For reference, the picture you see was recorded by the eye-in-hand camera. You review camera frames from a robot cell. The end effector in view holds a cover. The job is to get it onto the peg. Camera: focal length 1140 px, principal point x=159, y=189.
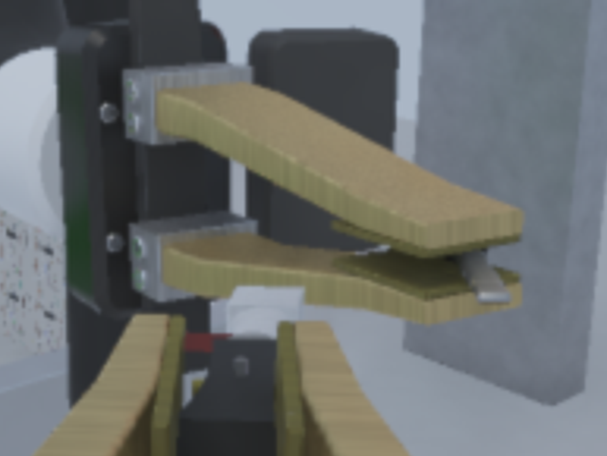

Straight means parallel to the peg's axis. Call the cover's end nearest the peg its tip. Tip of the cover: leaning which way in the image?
Right
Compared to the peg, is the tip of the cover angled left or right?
Right.
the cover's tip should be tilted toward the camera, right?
yes
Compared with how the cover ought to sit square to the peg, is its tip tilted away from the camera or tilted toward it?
Away from the camera
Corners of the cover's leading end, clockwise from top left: x=235, y=286, x=303, y=287, x=304, y=331, x=236, y=330
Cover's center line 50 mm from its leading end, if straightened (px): x=259, y=438
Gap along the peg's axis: 4 mm
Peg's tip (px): x=494, y=299
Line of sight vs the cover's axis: 13.9 deg
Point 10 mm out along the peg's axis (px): x=506, y=318
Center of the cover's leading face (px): x=269, y=308
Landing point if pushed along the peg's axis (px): x=270, y=301
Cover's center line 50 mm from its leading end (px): x=234, y=411
